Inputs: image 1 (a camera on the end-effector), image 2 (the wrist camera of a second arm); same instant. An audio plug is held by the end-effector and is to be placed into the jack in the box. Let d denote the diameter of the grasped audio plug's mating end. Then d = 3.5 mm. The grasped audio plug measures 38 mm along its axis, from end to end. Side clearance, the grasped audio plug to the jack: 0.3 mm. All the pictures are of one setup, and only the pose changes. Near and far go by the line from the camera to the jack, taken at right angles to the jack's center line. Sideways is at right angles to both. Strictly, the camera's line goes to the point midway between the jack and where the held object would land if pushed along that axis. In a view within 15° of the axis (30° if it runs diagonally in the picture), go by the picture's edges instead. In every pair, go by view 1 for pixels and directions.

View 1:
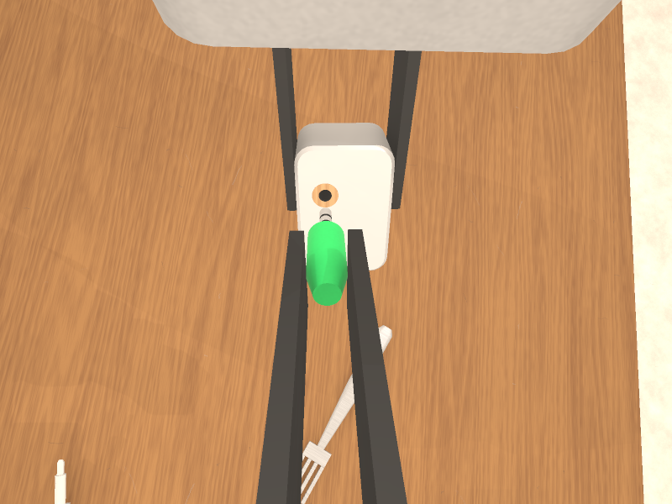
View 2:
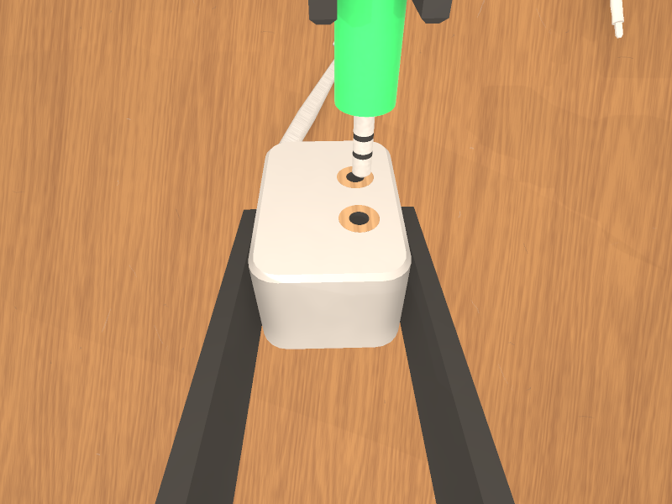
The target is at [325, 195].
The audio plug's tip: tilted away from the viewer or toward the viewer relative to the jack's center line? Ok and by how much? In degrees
0°
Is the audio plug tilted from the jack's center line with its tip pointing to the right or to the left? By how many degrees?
0°
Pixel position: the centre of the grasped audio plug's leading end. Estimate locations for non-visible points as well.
[325, 212]
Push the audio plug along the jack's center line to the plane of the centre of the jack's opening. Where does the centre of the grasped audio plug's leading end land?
[325, 195]
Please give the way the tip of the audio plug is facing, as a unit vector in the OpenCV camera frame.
[-0.03, -0.56, 0.83]

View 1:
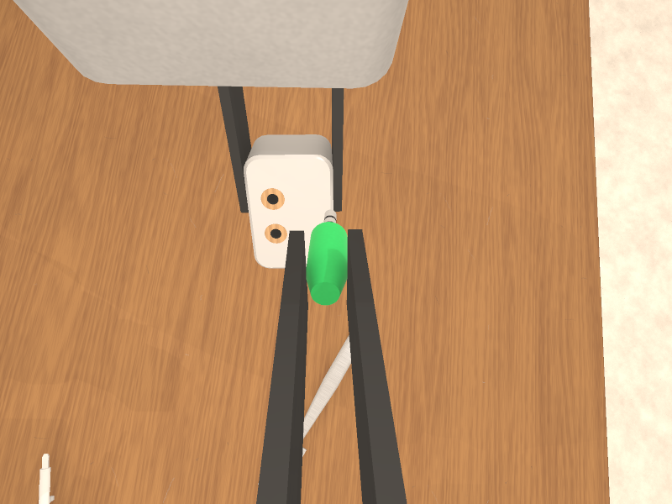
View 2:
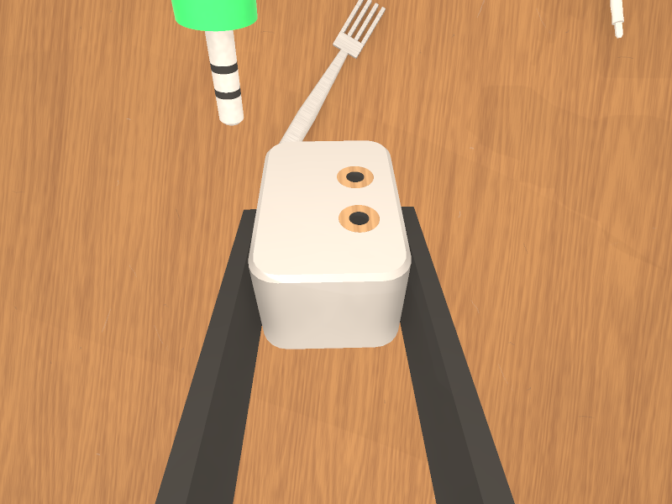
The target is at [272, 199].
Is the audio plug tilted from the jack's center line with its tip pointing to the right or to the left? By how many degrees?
Right, 3°
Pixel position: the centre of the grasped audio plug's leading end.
[330, 214]
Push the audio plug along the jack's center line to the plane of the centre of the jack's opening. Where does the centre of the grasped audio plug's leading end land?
[329, 180]
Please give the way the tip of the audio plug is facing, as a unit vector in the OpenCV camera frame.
[0.02, -0.54, 0.84]

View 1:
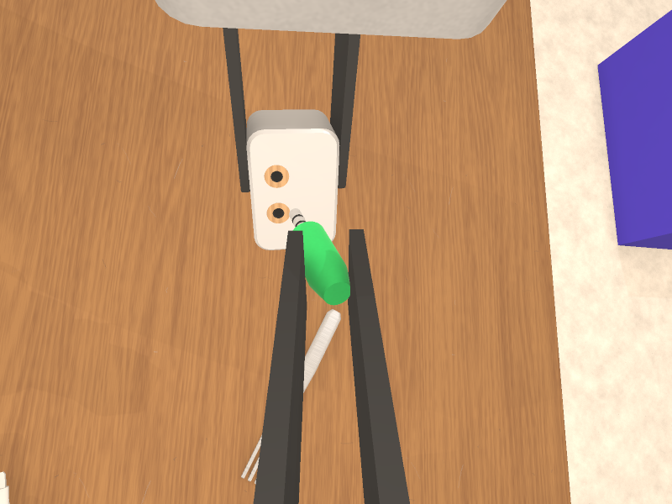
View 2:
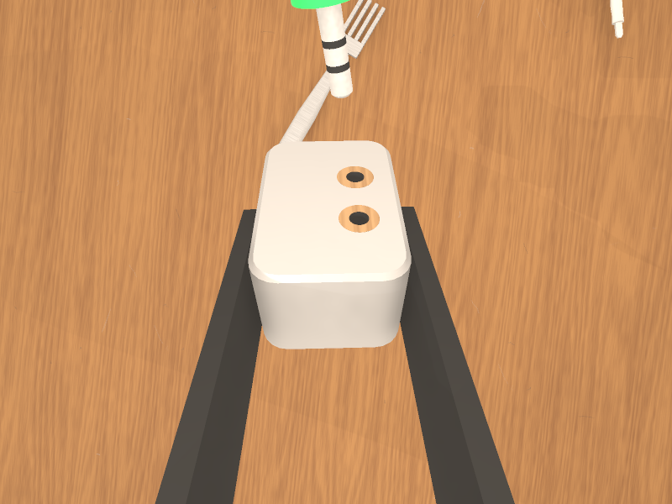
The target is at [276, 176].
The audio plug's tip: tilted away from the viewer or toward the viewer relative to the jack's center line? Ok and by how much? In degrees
Toward, 1°
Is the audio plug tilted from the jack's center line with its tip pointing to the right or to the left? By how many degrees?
Left, 9°
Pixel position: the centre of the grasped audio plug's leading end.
[294, 212]
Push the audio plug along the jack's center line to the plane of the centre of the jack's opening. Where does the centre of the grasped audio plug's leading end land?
[287, 176]
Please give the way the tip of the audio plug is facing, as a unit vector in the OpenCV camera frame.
[-0.33, -0.54, 0.77]

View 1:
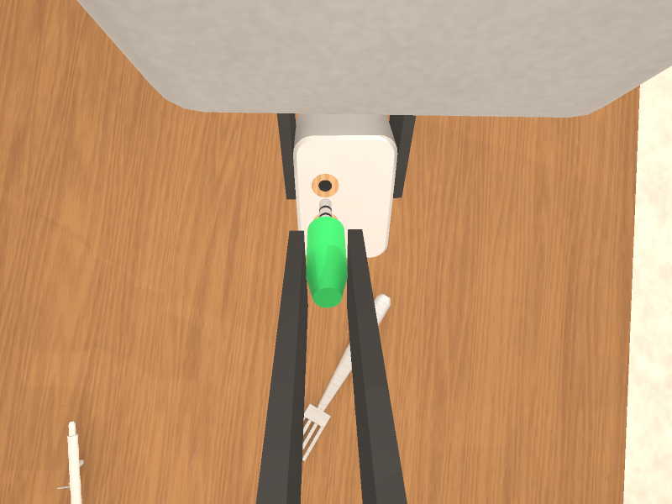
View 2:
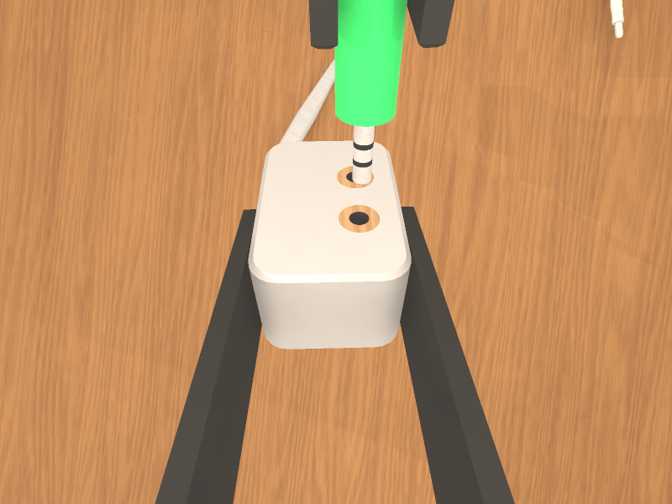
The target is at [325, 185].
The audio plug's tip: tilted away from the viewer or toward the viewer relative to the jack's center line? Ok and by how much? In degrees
0°
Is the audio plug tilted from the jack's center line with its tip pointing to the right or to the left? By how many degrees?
0°
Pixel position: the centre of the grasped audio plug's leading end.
[325, 202]
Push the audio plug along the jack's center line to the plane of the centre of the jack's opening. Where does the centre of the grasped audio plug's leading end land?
[325, 185]
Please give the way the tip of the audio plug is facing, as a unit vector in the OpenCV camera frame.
[-0.03, -0.65, 0.76]

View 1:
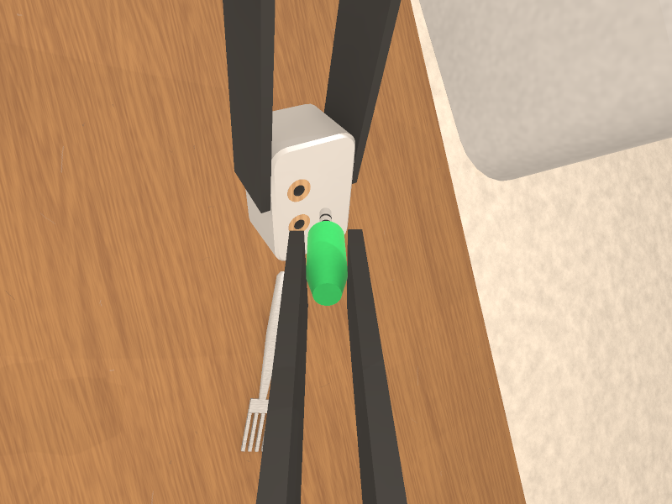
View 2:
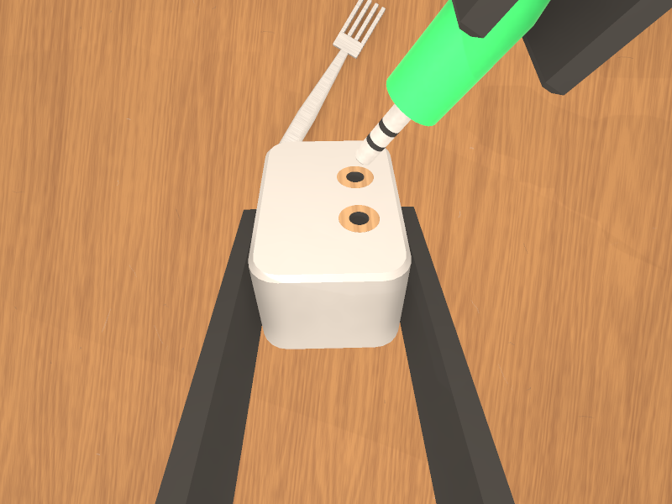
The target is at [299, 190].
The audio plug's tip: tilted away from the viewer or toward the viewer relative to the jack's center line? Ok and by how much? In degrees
Away, 27°
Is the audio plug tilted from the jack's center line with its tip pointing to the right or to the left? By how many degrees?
Right, 19°
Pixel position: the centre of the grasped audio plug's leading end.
[325, 212]
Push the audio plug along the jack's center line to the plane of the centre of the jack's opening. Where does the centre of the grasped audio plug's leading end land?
[300, 184]
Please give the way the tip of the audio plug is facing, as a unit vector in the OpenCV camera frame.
[-0.03, -0.56, 0.83]

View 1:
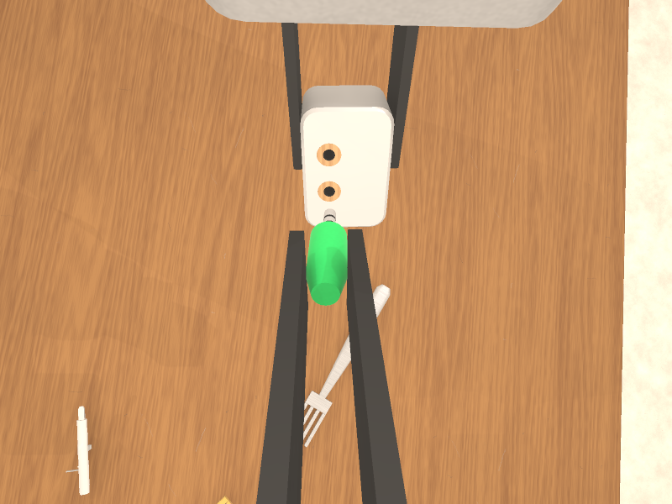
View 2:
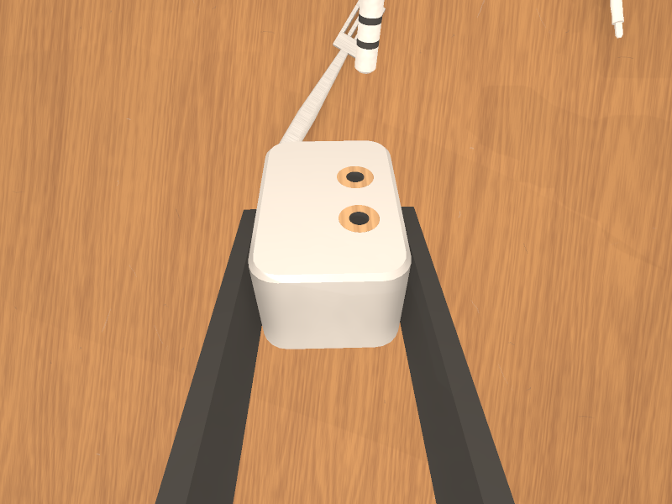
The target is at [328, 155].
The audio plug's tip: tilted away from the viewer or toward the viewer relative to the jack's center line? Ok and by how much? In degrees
Away, 5°
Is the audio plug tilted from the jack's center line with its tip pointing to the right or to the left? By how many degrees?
Right, 2°
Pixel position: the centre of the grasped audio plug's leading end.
[330, 213]
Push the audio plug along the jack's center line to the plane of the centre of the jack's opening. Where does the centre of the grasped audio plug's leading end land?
[328, 169]
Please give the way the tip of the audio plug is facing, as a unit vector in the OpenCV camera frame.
[0.01, -0.55, 0.84]
